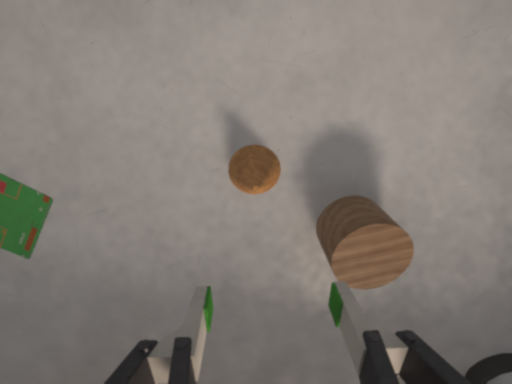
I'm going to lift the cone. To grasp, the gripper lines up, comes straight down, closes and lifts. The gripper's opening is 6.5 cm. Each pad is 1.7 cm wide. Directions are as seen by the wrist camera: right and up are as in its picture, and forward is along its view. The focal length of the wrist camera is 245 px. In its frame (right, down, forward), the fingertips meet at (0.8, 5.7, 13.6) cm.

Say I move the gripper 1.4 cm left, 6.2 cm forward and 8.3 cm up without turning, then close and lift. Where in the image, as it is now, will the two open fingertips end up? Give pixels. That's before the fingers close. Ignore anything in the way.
(209, 160) and (289, 159)

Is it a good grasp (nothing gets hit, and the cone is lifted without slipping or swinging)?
No.

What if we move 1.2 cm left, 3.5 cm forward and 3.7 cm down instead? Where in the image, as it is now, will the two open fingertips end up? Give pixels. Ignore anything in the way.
(203, 328) and (297, 325)

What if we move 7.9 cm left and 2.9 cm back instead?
(16, 326) and (168, 321)
